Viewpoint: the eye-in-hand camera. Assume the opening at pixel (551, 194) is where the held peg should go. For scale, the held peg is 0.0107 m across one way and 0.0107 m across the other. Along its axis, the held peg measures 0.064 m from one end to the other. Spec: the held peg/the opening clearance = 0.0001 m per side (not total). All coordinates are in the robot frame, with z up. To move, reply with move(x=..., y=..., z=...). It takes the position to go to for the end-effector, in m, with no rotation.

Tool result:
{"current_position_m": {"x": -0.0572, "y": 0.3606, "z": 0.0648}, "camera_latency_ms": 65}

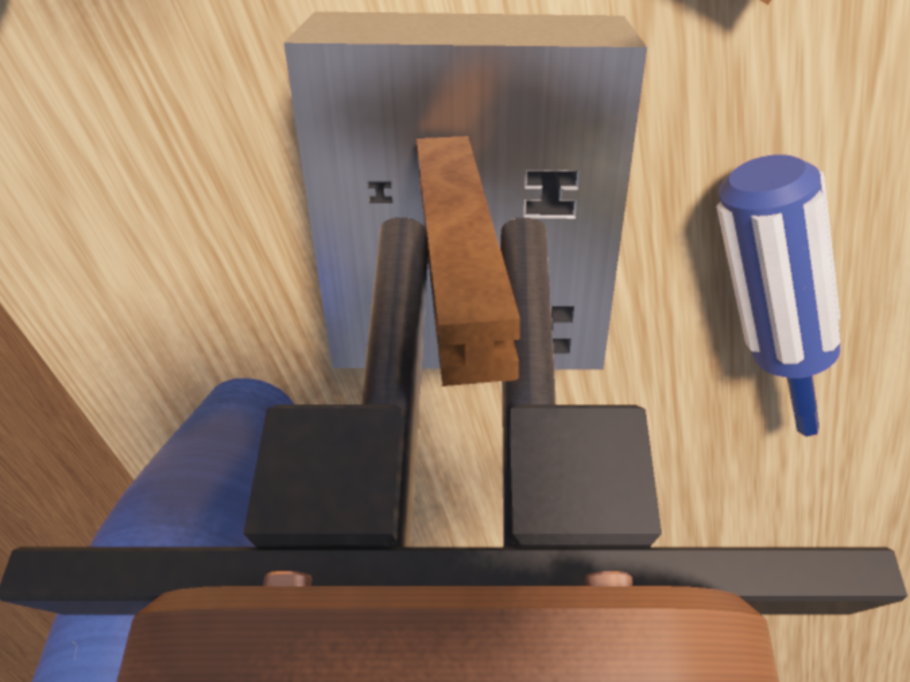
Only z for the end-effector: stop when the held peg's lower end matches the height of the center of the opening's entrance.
move(x=-0.0572, y=0.3606, z=0.0628)

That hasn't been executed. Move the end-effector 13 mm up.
move(x=-0.0572, y=0.3606, z=0.0778)
